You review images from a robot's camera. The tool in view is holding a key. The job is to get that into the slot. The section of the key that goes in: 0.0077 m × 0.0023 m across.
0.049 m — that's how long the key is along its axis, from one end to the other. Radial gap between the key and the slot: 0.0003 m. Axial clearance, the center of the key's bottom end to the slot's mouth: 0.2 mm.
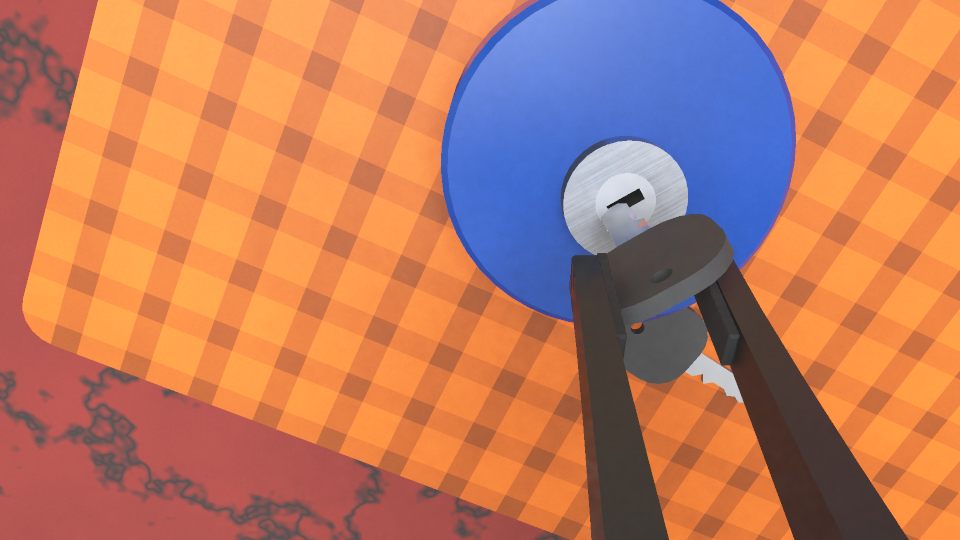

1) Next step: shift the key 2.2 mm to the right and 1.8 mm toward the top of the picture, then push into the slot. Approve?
Yes. It's already straight, so go ahead.
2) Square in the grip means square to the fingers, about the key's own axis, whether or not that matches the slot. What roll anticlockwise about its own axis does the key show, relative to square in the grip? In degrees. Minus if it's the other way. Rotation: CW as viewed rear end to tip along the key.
31.4
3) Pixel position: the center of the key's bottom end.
[615, 210]
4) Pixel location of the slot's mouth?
[625, 202]
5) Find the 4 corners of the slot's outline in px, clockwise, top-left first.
[606, 206], [639, 187], [645, 198], [612, 217]
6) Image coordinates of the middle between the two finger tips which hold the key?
[647, 266]
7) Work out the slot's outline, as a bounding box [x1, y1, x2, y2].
[606, 187, 645, 217]
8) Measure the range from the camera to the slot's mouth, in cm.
16.5 cm
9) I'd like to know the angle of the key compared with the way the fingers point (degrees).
14.9°
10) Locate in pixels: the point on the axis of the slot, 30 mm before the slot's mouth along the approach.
[655, 247]
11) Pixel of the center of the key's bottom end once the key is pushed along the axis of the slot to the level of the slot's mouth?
[615, 210]
